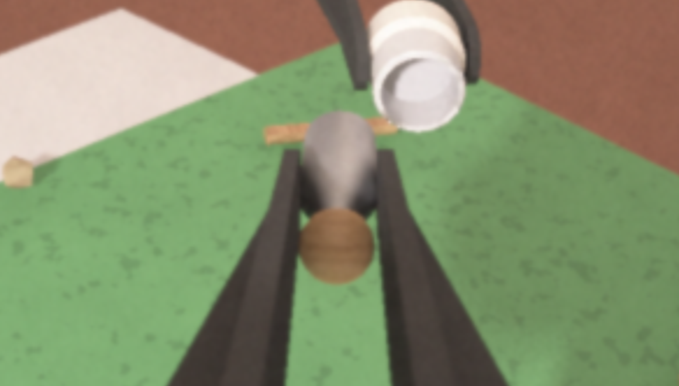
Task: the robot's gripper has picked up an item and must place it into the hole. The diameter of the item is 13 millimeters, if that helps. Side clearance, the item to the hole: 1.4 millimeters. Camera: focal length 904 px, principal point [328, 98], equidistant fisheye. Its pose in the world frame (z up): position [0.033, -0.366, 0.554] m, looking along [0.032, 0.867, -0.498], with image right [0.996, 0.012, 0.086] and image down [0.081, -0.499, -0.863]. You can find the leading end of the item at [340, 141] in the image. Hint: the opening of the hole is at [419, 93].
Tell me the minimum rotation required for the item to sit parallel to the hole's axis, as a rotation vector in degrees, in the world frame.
[1, 0, 1]
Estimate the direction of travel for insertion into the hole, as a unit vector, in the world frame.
[0.00, 1.00, -0.01]
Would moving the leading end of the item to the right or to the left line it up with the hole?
Right
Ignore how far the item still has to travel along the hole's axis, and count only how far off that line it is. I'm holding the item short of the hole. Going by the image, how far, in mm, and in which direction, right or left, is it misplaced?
16 mm, left
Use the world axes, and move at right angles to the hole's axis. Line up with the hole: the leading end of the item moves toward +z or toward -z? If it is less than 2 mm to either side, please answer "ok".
ok
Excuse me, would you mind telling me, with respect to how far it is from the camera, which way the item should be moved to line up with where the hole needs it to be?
Farther from the camera
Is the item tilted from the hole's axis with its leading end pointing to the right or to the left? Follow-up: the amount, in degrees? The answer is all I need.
1 degree right
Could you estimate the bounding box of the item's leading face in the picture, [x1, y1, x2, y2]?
[307, 112, 372, 168]
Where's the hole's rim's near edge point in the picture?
[417, 57]
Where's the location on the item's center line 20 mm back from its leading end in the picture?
[338, 203]
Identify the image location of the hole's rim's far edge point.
[421, 127]
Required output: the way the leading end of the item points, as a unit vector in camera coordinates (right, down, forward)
[0.03, -0.47, 0.88]
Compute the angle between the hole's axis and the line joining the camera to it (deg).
29
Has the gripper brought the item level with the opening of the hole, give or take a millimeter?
No
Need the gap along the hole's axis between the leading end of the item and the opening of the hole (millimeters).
19
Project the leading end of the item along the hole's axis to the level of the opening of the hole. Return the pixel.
[340, 91]
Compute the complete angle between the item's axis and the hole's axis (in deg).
2
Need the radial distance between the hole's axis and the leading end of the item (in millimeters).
16
